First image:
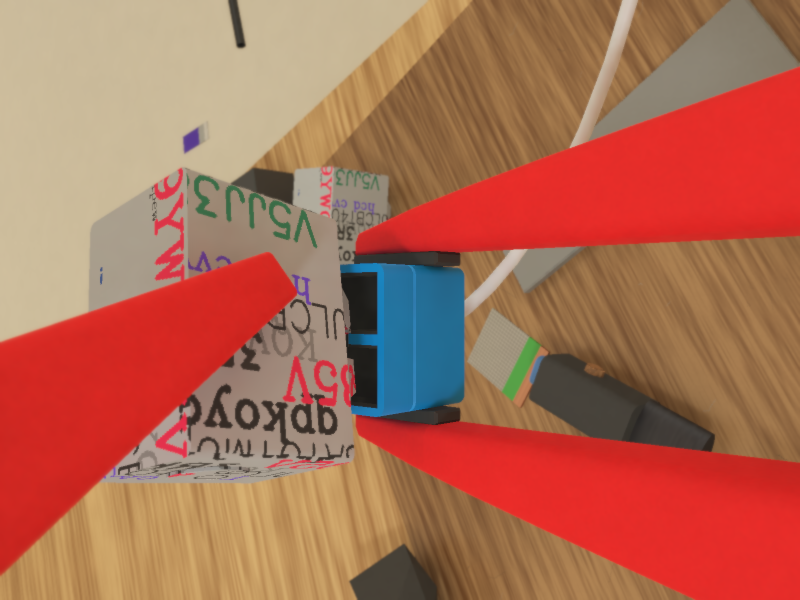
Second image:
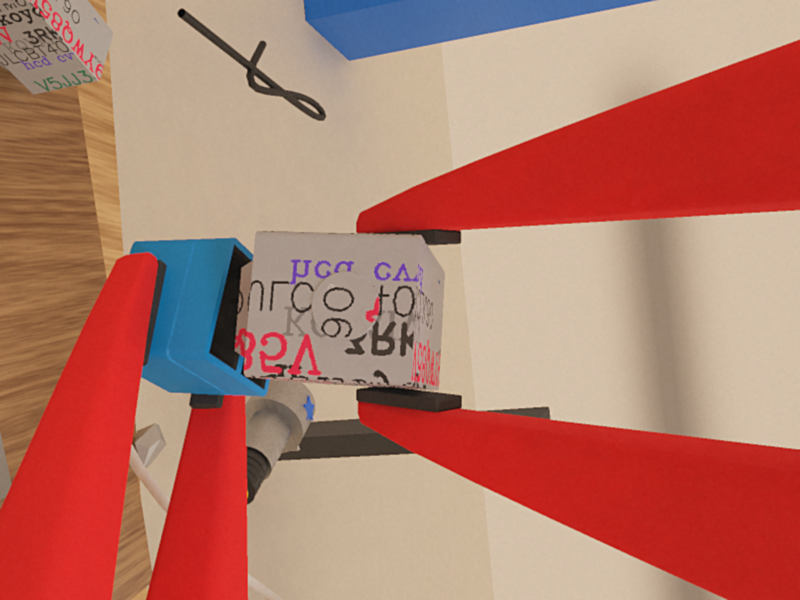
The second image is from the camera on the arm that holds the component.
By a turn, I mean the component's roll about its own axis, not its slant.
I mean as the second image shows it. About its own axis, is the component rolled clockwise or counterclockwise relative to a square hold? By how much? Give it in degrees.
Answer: clockwise, 9°

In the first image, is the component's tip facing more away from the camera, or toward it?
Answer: away

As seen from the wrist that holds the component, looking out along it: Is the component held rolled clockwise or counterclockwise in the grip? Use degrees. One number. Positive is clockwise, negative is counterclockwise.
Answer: 9

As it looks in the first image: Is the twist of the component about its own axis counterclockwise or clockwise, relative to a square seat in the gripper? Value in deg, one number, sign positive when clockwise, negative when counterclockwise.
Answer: 9
